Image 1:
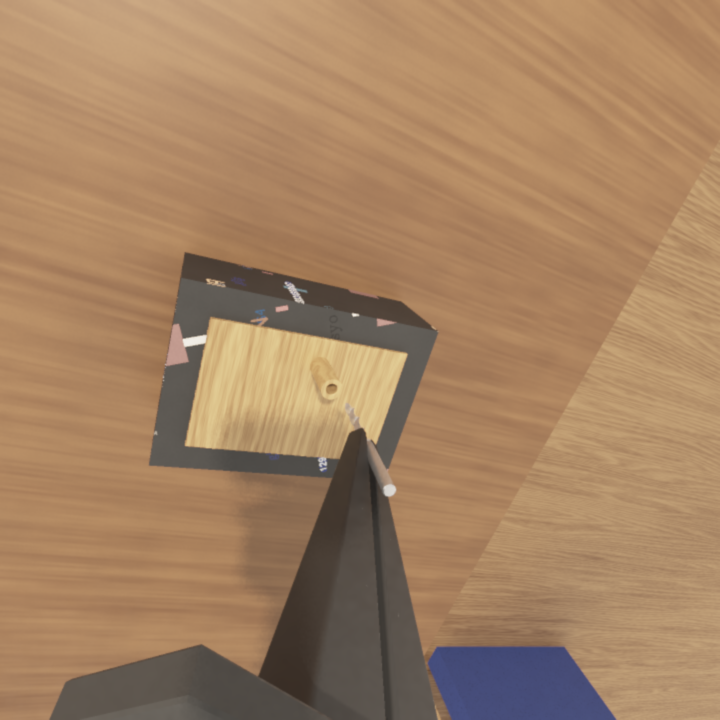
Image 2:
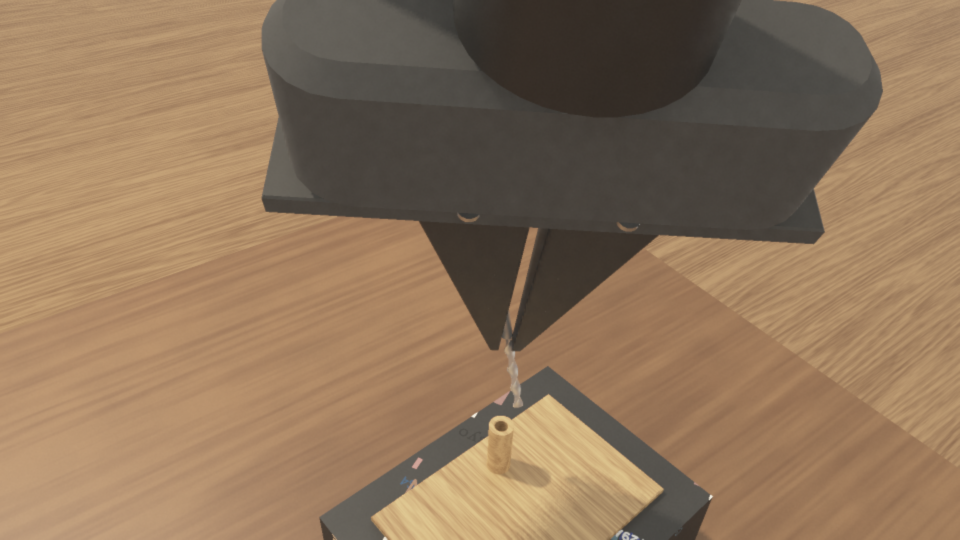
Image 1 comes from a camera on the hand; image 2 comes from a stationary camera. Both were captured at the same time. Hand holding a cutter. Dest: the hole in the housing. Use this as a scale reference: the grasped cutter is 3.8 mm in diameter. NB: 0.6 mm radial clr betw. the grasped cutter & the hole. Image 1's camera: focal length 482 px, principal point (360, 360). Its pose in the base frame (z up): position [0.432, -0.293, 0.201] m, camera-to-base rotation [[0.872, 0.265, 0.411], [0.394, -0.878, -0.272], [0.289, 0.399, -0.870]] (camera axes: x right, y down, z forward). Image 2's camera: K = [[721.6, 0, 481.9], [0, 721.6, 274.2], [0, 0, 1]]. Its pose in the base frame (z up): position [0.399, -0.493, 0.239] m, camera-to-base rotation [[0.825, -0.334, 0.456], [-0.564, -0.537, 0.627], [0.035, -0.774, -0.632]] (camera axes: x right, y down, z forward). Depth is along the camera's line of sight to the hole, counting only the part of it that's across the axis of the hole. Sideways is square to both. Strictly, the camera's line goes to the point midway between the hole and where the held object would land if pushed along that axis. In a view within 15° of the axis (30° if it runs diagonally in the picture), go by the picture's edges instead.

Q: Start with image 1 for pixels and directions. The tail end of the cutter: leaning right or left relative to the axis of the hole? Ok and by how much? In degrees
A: Left, 2°
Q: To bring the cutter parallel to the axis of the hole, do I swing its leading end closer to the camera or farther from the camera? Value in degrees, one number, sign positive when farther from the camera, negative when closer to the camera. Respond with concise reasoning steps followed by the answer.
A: Leading end at (348, 406)
50 mm back along its center line: (377, 467)
If it were straight, that would be at (392, 484)
The difference has a component of 20.4 px closer to the camera
At about 2.48 px/mm, that's 20.4 / 2.48 = 8.2 mm
Its tail end leans asin(8.2 / 50) = 9° that way, so its leading end points farther from the camera
Final answer: -9
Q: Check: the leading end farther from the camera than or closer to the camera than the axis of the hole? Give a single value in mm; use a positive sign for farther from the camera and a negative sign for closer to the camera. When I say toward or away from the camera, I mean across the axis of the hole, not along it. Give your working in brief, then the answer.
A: Image 1: leading end at (348, 406), hole at (331, 389)
Image 2: leading end at (518, 405), hole at (501, 425)
Let g be the gap along the axis, d the offset away from image 1's camera, and s the offset to the right in image 1
s ≈ 2.7 mm
In image 1 it looks 9.0 mm out along the axis: 0.51 g + 0.86 d - 0.01 s = 9.0
In image 2 it looks 7.5 mm out along the axis: 0.63 g - 0.04 d + 0.77 s = 7.5
Solving: g = 8.9 mm, d = 5.2 mm
Final answer: 5.2
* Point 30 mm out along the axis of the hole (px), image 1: (352, 427)
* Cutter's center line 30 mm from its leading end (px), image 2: (508, 346)
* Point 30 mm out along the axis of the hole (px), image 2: (506, 368)
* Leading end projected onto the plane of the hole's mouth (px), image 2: (516, 421)
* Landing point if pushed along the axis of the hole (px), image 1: (342, 395)
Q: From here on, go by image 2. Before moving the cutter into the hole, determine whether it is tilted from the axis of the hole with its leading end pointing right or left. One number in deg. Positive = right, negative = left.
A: 10
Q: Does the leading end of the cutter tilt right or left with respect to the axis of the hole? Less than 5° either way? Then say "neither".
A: Right
